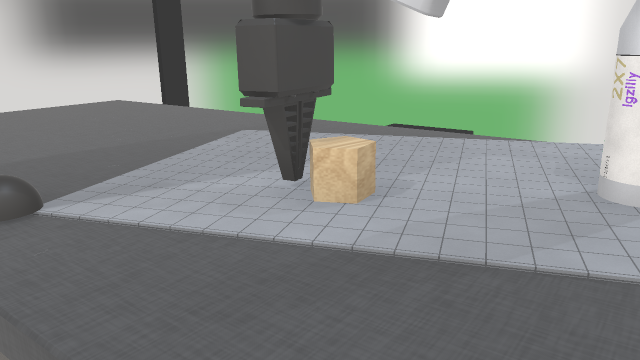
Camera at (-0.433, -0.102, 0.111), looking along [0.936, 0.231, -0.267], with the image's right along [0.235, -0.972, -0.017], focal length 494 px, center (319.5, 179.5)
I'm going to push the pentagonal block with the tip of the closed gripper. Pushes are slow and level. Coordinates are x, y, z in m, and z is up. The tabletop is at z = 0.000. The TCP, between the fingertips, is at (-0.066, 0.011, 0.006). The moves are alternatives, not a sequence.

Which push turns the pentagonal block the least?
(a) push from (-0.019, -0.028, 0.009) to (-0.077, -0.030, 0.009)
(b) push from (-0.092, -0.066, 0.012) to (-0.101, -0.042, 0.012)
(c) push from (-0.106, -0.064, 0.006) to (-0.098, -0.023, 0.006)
(a)
